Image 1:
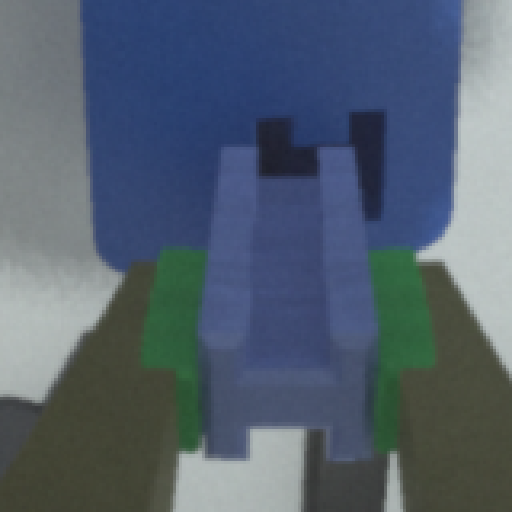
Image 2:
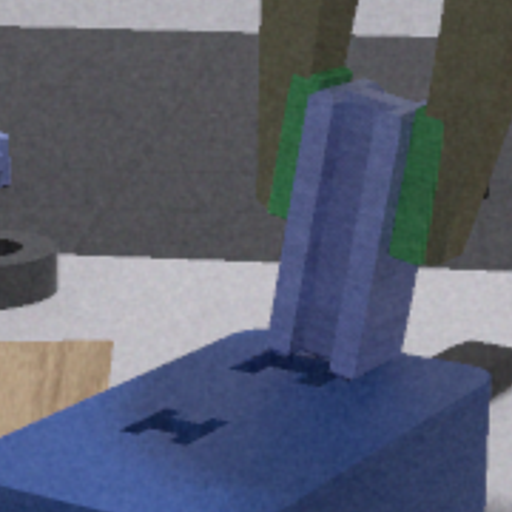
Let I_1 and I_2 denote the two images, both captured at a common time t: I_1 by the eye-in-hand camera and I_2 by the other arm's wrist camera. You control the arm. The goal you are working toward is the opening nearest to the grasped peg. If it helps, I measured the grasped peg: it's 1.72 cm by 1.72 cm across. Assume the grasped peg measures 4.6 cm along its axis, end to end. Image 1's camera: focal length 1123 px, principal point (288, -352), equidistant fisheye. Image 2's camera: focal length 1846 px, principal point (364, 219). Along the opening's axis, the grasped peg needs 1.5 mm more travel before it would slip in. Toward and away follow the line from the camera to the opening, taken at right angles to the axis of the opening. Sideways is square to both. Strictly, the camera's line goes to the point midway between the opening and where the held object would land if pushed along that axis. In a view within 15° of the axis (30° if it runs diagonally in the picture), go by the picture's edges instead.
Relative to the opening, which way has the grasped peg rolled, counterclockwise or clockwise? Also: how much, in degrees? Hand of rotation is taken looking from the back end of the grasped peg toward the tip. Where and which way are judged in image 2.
0°
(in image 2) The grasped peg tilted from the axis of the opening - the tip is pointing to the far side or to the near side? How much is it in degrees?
5° to the far side
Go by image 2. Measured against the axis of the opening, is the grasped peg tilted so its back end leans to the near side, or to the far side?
Near side
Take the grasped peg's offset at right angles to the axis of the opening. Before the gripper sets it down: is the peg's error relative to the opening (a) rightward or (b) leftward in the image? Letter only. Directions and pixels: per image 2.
a
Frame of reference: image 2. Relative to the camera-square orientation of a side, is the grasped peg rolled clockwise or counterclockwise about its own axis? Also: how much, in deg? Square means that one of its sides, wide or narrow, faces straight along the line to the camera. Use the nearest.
26° clockwise
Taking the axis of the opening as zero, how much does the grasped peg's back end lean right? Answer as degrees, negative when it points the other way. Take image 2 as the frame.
+9
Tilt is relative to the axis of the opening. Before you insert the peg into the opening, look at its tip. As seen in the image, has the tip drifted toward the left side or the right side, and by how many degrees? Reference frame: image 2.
The left side, 9 degrees
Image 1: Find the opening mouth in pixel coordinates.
(320, 172)
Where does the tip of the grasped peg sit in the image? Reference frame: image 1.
(287, 198)
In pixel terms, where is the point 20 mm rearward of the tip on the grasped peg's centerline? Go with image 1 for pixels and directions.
(287, 274)
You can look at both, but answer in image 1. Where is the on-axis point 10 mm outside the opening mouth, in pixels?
(336, 206)
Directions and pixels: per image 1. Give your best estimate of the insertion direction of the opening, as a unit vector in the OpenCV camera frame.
[-0.18, 0.00, 0.98]
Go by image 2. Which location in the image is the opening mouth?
(300, 363)
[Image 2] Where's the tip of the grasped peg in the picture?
(333, 355)
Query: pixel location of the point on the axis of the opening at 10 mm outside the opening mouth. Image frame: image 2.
(301, 307)
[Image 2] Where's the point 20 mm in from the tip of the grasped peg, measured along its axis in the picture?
(353, 246)
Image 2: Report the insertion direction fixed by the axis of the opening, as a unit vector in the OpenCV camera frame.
[-0.02, 0.97, 0.23]
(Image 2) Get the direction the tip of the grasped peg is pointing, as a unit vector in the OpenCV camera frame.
[-0.18, 0.94, 0.31]
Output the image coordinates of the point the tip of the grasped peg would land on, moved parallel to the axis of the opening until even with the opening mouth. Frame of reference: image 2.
(332, 364)
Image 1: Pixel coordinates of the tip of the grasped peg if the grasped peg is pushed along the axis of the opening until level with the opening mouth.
(286, 194)
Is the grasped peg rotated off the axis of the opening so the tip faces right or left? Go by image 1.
Right
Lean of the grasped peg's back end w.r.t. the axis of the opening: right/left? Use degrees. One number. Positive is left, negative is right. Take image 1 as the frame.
+9
